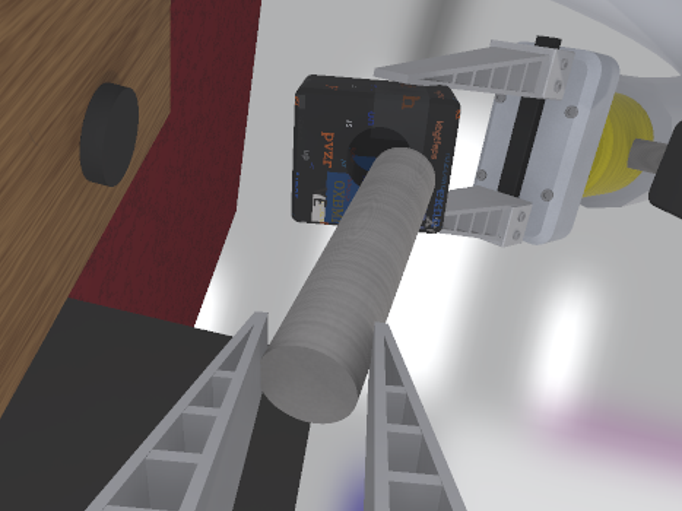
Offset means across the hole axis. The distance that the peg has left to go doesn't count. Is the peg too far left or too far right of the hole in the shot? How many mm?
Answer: Right, 6.4 mm

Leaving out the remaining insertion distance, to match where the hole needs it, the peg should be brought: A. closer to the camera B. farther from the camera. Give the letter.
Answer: A

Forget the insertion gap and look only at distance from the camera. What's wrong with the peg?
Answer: Too far from the camera.

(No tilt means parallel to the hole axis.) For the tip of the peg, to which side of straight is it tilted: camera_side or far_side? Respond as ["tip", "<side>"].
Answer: ["tip", "camera_side"]

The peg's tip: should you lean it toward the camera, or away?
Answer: away

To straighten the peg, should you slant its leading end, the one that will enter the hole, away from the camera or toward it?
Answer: away

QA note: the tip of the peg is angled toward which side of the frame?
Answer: Right
